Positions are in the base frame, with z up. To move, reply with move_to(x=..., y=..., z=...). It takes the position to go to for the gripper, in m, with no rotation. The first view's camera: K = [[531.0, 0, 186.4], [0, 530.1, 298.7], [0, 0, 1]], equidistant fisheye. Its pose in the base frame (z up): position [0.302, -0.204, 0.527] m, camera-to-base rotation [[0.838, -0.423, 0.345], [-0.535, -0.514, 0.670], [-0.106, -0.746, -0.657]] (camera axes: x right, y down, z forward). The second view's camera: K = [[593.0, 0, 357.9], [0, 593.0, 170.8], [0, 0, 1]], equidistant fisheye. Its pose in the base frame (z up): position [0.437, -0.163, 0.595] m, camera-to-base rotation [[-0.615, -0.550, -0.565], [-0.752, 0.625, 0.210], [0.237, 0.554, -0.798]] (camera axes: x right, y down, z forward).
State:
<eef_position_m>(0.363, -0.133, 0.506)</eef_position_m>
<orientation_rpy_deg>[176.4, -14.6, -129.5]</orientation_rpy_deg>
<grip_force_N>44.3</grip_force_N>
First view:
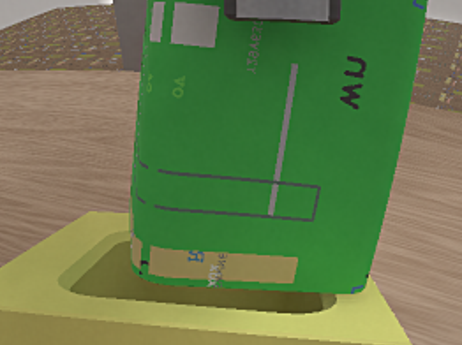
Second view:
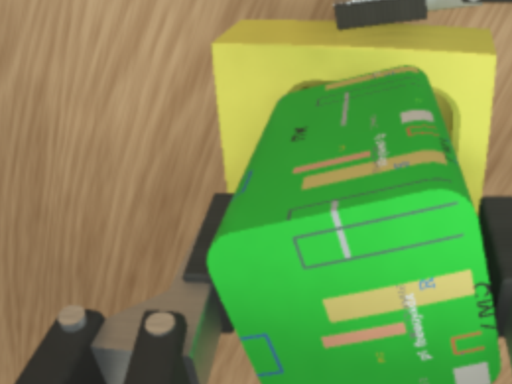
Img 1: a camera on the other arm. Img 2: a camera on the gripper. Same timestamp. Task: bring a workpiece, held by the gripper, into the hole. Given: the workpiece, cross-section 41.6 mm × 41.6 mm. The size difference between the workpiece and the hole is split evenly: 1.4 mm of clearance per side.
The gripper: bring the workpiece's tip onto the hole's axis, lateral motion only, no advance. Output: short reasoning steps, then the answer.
Now at (0.363, -0.133, 0.506)
Move by (-0.005, 0.004, 0.001)
x: 0.363 - 0.005 = 0.358
y: -0.133 + 0.004 = -0.129
z: 0.506 + 0.001 = 0.507
=> move_to(x=0.358, y=-0.129, z=0.507)
